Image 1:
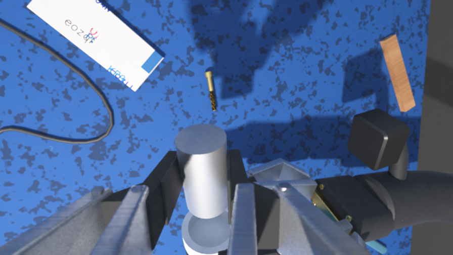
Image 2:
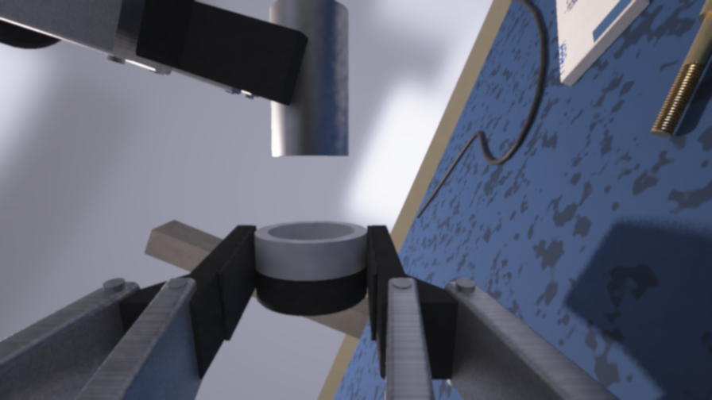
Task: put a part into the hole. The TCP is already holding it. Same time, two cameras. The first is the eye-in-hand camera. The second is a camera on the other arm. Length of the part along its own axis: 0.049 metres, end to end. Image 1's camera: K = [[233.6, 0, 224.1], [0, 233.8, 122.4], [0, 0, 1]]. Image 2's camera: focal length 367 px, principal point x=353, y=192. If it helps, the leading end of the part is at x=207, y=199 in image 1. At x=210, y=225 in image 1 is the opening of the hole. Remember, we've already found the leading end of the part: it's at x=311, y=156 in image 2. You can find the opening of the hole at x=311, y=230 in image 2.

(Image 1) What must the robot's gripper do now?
It's lined up and straight, so push it straight in.
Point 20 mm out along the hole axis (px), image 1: x=208, y=206
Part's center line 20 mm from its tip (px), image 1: x=205, y=177
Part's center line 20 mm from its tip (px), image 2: x=310, y=99
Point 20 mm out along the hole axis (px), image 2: x=311, y=175
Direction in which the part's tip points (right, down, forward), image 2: [0.00, 1.00, 0.09]
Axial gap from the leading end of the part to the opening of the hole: 27.0 mm
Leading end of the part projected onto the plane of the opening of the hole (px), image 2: x=311, y=230
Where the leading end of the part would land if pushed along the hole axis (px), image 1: x=210, y=225
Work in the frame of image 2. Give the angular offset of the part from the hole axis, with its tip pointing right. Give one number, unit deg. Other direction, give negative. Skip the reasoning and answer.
0
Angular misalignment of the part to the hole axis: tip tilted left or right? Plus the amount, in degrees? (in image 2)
0°
